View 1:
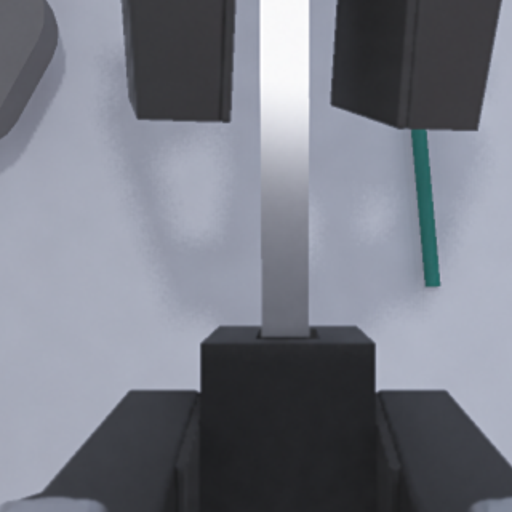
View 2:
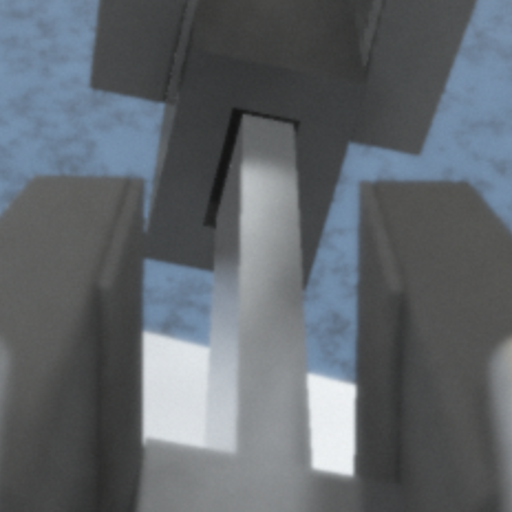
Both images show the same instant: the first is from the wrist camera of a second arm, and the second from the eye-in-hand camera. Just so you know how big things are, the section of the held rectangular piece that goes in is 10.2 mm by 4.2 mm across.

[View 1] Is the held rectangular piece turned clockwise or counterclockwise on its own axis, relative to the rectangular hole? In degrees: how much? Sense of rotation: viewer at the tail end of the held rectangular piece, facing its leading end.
0 degrees
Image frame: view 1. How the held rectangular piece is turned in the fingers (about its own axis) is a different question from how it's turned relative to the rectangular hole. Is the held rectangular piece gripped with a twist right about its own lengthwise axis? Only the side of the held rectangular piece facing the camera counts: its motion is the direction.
no
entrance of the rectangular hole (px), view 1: [288, 333]
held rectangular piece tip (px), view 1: [285, 332]
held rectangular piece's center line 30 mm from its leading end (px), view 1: [284, 15]
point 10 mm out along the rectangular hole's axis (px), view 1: [288, 227]
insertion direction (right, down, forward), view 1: [0.00, 1.00, -0.04]
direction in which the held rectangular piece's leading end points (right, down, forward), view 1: [0.00, 1.00, -0.05]
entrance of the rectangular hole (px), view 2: [250, 174]
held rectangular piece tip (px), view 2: [254, 172]
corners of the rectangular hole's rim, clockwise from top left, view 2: [232, 107], [300, 121], [267, 238], [202, 225]
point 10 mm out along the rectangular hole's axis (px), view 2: [249, 247]
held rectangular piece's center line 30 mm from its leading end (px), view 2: [253, 450]
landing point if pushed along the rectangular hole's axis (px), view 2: [254, 171]
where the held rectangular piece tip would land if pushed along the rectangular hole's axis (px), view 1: [285, 333]
